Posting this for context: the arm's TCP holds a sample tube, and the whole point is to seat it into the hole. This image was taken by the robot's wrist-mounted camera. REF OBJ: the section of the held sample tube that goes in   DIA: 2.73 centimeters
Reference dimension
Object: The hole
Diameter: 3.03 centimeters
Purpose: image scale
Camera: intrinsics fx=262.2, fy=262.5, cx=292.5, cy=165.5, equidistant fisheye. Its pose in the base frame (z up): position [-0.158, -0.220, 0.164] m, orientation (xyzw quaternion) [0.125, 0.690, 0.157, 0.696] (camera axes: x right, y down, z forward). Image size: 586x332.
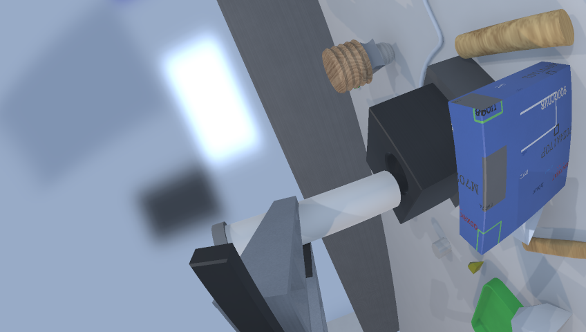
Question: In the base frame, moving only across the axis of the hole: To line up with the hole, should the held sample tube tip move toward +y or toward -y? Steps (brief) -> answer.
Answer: Move toward the bottom of the picture ≈ -7.6 mm, along [-0.25, 0.97, 0.00]
Move away from the viewer ≈ -5.9 mm, along [0.97, 0.25, 0.00]
y: -7.6 × 0.97 + -5.9 × 0.25 = -8.8 mm
=> -y
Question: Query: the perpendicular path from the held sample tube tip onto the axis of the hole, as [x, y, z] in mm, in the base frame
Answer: [-3.8, -8.8, 0.0]
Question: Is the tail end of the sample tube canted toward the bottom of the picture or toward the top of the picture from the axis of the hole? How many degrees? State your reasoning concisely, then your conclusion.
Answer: Tip at (390, 188)
50 mm back along its center line: (327, 213)
If it were straight, that would be at (326, 217)
The difference has a component of 3.6 px toward the top of the picture
At about 1.48 px/mm, that's 3.6 / 1.48 = 2.4 mm
Its tail end leans asin(2.4 / 50) = 3° that way, so its tip points toward the bottom of the picture
=> 3° up
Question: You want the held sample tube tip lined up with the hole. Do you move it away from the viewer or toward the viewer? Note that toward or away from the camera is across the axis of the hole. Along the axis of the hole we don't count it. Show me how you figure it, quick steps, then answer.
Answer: Tip at (390, 188), hole at (396, 173)
Gap along the axis ≈ 6.3 mm
Pushed straight in, it lands at (398, 184)
Its miss has a component of 2.6 px away from the viewer
Scale that way ≈ 0.45 px/mm
Offset = 2.6 / 0.45 = 5.8 mm
=> toward
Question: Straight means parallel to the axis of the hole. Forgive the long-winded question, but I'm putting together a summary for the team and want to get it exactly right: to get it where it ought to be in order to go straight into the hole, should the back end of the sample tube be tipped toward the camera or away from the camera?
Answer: Away
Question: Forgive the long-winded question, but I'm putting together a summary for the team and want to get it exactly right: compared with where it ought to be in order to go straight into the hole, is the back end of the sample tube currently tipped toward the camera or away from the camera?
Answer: Toward
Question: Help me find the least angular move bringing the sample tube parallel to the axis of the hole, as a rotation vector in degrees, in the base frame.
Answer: [-6, 11, 0]
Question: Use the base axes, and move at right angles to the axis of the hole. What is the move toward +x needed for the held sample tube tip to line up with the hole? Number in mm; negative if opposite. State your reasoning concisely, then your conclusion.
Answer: Move toward the bottom of the picture ≈ -7.6 mm, along [-0.25, 0.97, 0.00]
Move away from the viewer ≈ -5.9 mm, along [0.97, 0.25, 0.00]
x: -7.6 × -0.25 + -5.9 × 0.97 = -3.8 mm
=> -3.8
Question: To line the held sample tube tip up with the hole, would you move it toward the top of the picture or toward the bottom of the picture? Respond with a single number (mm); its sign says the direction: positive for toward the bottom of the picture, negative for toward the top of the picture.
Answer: -7.6
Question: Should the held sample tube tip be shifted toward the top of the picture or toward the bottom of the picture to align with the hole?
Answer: up
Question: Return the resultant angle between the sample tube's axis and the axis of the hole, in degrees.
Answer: 12
